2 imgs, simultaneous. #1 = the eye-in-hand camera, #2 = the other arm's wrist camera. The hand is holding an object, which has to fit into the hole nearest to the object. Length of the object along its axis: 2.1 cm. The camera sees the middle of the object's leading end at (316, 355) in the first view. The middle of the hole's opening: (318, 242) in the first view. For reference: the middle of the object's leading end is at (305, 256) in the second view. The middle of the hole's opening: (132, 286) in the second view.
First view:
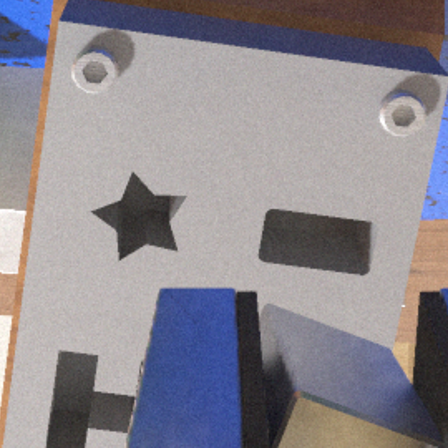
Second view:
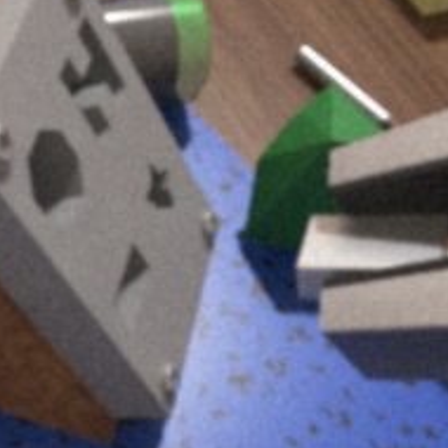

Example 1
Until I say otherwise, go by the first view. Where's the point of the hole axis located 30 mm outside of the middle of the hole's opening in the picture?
(356, 379)
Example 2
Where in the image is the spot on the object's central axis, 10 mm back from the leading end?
(335, 400)
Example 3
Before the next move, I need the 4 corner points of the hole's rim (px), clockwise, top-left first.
(266, 207), (379, 223), (368, 276), (257, 261)
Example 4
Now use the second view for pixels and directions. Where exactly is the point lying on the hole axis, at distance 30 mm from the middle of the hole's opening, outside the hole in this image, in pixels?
(297, 269)
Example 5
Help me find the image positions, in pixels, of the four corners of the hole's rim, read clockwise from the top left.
(133, 241), (150, 267), (131, 332), (112, 306)
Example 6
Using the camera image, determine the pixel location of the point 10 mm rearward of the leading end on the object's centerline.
(370, 257)
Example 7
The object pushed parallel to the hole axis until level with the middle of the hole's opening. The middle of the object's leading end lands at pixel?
(142, 273)
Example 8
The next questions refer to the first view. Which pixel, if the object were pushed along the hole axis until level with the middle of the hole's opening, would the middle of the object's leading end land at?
(286, 223)
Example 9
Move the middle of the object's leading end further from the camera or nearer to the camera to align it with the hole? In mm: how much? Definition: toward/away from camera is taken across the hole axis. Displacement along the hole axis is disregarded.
4 mm further
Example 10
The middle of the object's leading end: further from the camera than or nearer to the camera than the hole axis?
nearer
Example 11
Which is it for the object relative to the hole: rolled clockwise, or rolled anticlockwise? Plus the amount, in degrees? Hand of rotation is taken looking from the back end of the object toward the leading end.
13 degrees clockwise
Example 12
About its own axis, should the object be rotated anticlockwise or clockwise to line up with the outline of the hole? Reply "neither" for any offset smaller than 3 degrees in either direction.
anticlockwise
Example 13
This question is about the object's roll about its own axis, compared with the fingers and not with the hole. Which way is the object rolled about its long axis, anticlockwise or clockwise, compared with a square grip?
clockwise
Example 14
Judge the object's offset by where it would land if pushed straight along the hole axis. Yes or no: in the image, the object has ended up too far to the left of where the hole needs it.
Yes
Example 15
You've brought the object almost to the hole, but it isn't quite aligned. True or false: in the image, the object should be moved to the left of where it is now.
False
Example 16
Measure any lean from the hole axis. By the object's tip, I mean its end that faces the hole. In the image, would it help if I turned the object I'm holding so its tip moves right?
Yes
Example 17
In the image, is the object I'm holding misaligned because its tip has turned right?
No
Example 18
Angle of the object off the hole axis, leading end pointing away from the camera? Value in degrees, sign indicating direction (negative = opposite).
9
